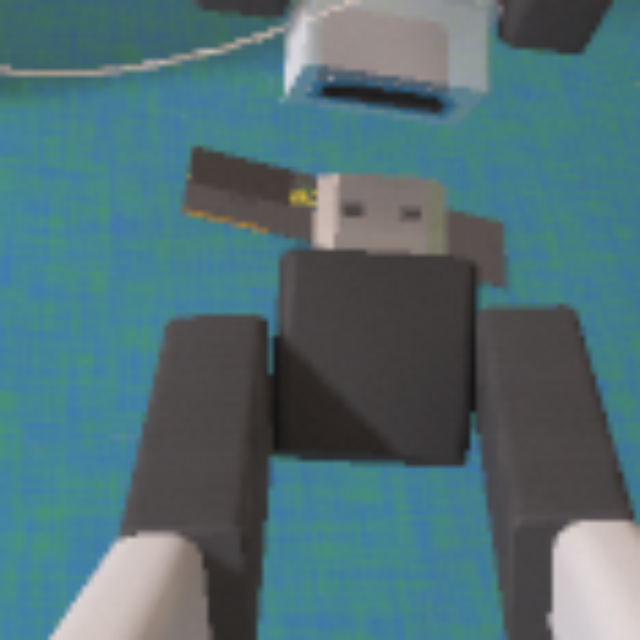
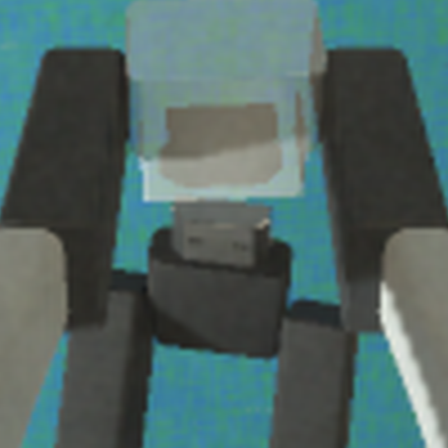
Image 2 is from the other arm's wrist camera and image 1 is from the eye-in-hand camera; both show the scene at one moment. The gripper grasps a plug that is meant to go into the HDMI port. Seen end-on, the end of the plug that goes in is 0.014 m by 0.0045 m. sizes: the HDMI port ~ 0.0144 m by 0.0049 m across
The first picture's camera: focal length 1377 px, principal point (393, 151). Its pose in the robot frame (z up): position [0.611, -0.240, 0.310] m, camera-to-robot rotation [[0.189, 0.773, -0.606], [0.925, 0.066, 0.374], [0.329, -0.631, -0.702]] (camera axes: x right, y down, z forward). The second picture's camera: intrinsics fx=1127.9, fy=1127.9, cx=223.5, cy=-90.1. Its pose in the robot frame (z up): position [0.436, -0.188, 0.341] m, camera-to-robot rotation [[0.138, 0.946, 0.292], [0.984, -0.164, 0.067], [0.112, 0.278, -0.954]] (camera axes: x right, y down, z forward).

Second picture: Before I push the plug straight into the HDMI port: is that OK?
No. Twist the plug 11.5° clockwise, as seen from its back end. Then guide it straight in.
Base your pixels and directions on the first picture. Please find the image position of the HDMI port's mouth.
(384, 96)
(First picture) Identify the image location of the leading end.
(382, 181)
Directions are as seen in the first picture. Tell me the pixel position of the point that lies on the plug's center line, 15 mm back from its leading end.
(376, 315)
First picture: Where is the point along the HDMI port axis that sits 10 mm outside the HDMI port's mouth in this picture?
(381, 180)
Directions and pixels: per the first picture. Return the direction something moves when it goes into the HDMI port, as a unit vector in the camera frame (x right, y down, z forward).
[0.04, -0.94, 0.35]
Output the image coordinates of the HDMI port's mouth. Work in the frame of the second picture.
(221, 164)
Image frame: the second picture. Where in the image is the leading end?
(221, 211)
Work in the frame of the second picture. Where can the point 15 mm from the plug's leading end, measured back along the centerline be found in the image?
(219, 276)
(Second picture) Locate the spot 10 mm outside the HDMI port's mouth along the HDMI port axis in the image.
(220, 211)
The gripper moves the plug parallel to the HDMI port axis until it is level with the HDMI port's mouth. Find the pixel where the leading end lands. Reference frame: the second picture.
(222, 164)
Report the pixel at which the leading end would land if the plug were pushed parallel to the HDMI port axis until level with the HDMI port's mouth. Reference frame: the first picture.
(385, 97)
